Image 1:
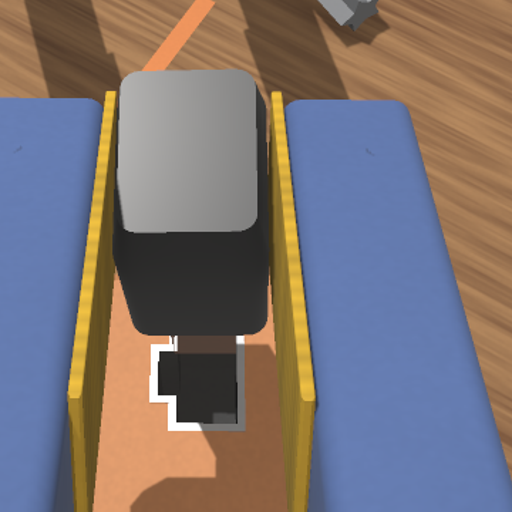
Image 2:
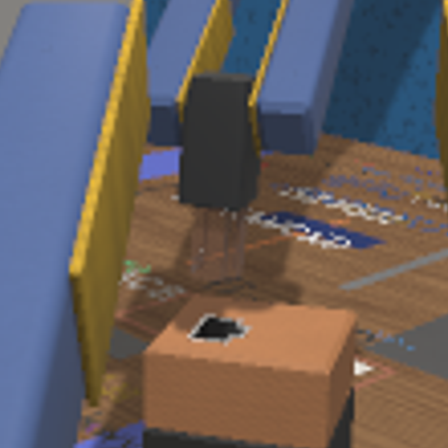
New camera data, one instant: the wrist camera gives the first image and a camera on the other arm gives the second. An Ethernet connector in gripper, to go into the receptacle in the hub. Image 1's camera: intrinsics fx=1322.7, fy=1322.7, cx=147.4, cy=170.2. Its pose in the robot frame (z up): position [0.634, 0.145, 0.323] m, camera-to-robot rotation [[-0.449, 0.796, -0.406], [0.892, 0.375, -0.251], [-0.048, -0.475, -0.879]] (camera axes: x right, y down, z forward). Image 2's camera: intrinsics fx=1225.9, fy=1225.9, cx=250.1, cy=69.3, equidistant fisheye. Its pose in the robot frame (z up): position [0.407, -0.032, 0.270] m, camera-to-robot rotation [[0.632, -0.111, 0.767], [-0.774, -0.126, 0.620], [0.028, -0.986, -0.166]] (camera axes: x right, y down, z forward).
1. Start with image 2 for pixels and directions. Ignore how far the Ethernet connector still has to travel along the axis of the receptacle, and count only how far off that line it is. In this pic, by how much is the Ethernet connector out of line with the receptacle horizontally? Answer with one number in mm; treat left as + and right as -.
+1 mm

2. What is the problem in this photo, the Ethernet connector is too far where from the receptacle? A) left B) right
A

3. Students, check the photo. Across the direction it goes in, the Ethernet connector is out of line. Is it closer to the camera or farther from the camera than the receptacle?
Closer

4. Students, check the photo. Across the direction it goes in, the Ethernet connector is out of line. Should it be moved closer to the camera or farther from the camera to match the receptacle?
Farther

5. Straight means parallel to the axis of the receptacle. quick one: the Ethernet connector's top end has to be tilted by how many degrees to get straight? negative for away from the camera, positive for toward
+4°

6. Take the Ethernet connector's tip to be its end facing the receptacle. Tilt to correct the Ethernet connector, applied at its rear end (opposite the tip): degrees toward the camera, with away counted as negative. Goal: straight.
4°

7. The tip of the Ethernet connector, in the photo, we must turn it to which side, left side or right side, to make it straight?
right
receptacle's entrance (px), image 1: x=206, y=373
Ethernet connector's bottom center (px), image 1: x=205, y=302
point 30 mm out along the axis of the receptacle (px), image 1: x=204, y=267
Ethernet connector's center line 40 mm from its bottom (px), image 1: x=187, y=149
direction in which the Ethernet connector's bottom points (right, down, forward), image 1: [0.08, 0.40, 0.91]
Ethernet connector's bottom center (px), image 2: x=213, y=274
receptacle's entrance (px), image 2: x=215, y=329
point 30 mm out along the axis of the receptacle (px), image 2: x=218, y=189
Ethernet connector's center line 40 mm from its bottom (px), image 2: x=227, y=76
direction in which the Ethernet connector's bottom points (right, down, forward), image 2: [-0.07, 0.99, 0.09]
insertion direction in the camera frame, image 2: [-0.03, 0.99, 0.17]
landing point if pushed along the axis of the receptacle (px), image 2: x=211, y=335
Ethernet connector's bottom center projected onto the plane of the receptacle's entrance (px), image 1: x=206, y=345

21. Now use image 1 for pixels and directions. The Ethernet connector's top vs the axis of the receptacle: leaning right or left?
left

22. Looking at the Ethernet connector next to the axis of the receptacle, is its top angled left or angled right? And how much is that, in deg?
left, 2 degrees
